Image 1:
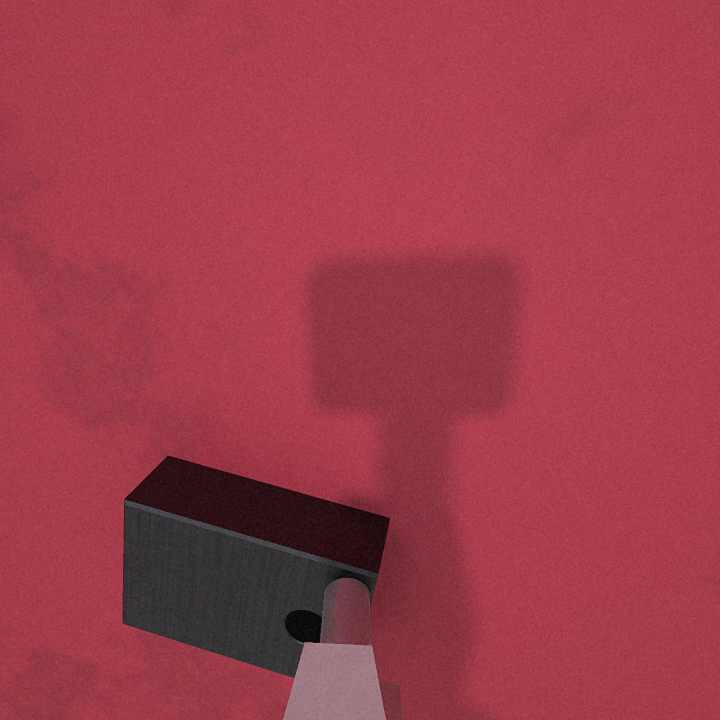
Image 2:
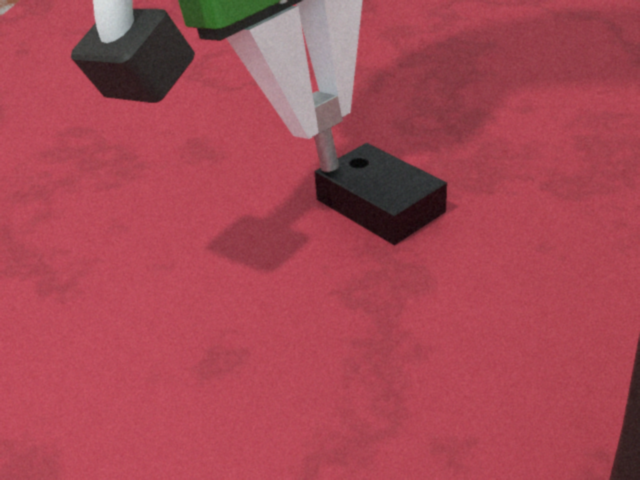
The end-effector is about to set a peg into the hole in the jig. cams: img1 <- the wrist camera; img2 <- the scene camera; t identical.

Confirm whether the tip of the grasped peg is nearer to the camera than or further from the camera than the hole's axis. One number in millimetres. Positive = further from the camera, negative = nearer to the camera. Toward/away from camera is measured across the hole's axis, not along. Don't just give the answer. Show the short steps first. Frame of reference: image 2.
Image 2: tip at [329, 167], hole at [358, 162]
Image 1: tip at [346, 595], hole at [306, 628]
Let g be the gap along the axis, d the offset away from image 2's camera, and s the offset to the right in image 2
s ≈ -14.9 mm
In image 2 it looks -1.5 mm out along the axis: 0.84 g + 0.54 d + 0.01 s = -1.5
In image 1 it looks 5.7 mm across the axis (right is positive): 0.8 d - 0.6 s = 5.7
Solving: g = 1.0 mm, d = -4.0 mm
Answer: -4.0
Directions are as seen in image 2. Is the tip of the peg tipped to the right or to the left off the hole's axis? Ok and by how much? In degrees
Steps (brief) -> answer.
Tip at [329, 167]
30 mm back along its center line: [318, 112]
If it were straight, that would be at [326, 114]
The difference has a component of 8.2 px to the left
At about 2.06 px/mm, that's 8.2 / 2.06 = 4.0 mm
Its rear end leans asin(4.0 / 30) = 8° that way, so its tip points to the right
Answer: Right, 8°
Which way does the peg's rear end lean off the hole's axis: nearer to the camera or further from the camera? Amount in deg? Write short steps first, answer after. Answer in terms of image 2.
Tip at [329, 167]
30 mm back along its center line: [318, 112]
If it were straight, that would be at [326, 114]
The difference has a component of 3.6 px further from the camera
At about 1.01 px/mm, that's 3.6 / 1.01 = 3.6 mm
Its rear end leans asin(3.6 / 30) = 7° that way, so its tip points nearer to the camera
Answer: Further, 7°
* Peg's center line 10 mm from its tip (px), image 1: [345, 637]
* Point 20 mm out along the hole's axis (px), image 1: [275, 718]
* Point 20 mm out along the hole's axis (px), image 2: [357, 128]
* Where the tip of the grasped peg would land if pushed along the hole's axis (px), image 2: [330, 168]
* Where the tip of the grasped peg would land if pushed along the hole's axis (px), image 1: [347, 591]
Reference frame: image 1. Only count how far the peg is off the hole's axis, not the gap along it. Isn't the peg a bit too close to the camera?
Yes
